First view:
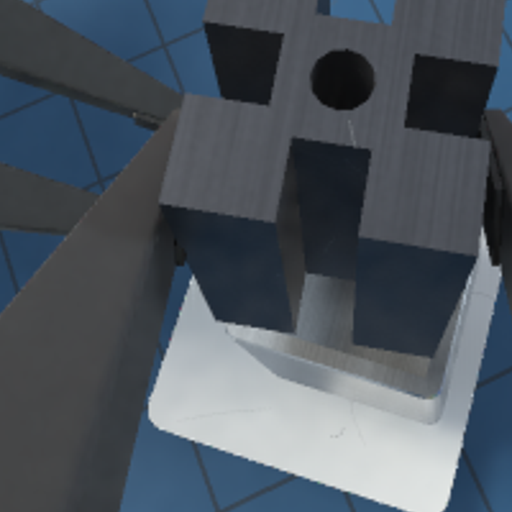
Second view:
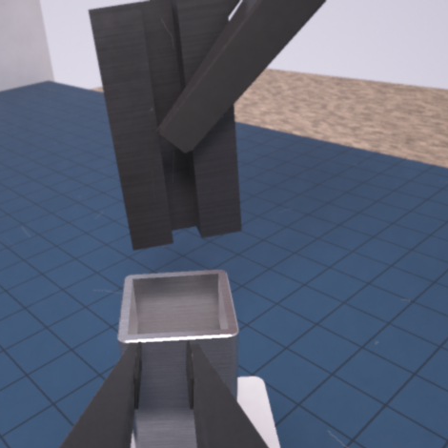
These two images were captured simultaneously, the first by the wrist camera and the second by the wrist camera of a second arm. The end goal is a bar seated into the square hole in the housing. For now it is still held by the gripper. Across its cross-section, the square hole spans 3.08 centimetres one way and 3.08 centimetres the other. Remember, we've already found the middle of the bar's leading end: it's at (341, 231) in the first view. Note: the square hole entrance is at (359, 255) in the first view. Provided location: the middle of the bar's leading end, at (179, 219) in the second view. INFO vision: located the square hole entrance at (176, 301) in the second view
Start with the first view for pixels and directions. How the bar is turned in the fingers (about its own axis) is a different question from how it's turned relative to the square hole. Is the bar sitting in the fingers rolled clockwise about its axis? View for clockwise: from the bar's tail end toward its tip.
yes

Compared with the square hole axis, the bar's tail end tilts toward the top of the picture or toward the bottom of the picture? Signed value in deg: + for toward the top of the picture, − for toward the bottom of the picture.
2.5

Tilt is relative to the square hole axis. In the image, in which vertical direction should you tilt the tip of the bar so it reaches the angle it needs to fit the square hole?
Up

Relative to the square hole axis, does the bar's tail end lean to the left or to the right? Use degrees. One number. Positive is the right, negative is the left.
4.4

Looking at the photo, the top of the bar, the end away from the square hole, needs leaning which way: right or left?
left

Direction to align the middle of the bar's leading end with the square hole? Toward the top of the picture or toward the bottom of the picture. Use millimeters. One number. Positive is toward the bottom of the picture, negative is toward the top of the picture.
-2.4

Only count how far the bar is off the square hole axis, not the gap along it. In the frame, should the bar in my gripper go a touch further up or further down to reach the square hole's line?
up

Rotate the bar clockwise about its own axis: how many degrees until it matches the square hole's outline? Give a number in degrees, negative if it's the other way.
7.5

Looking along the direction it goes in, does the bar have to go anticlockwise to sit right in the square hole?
No
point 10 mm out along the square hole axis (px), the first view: (355, 243)
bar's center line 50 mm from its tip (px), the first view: (342, 106)
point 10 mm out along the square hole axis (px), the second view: (174, 276)
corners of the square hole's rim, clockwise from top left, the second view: (132, 279), (218, 273), (228, 328), (127, 334)
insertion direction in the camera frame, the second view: [0.07, 0.83, 0.55]
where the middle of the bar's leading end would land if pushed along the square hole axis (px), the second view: (184, 301)
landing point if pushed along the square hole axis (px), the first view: (354, 270)
